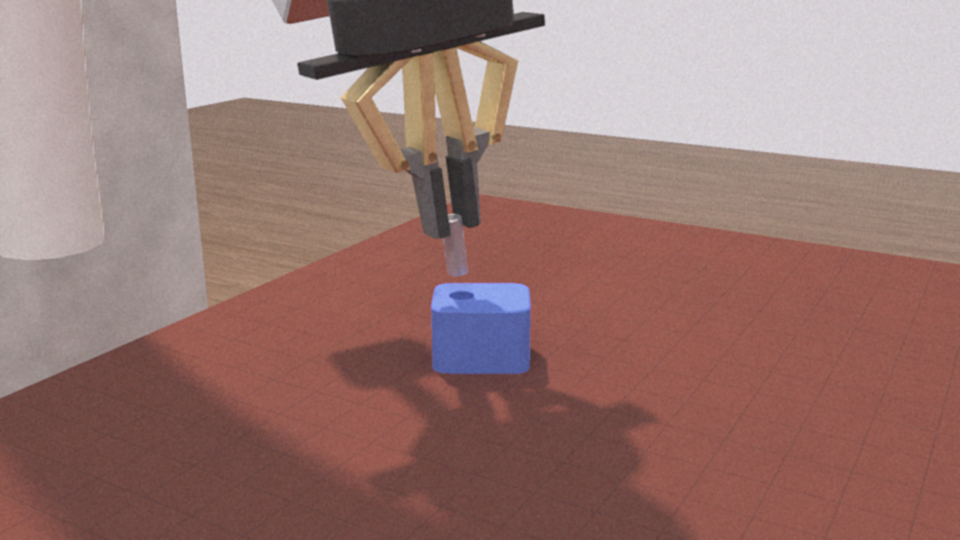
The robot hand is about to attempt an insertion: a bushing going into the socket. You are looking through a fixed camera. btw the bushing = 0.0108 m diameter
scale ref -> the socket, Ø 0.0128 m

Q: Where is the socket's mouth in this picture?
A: (461, 295)
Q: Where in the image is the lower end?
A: (457, 271)
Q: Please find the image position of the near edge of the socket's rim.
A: (461, 299)
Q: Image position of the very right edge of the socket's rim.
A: (474, 295)
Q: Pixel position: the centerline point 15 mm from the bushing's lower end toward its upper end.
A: (454, 244)
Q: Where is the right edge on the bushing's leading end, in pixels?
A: (468, 270)
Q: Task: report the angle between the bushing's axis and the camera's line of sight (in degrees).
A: 66
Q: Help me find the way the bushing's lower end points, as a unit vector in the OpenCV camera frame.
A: [0.11, 0.91, 0.40]
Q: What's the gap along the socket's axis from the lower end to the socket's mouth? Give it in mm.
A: 11.7 mm
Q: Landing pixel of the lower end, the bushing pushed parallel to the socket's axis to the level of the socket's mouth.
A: (458, 293)
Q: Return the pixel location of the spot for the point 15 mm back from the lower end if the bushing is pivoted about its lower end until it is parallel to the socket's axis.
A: (457, 243)
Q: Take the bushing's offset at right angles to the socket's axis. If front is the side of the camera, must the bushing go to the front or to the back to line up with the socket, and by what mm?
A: To the front, 2.6 mm.
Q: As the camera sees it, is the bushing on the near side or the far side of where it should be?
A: the far side
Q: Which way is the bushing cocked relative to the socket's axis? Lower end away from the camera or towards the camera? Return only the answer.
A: Away
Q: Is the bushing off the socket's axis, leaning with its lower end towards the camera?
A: No
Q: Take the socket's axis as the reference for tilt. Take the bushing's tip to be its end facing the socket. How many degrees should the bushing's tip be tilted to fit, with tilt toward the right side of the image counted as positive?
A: -6°
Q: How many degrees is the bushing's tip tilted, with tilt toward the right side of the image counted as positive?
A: 6°
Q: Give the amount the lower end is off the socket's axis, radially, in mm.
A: 3.2
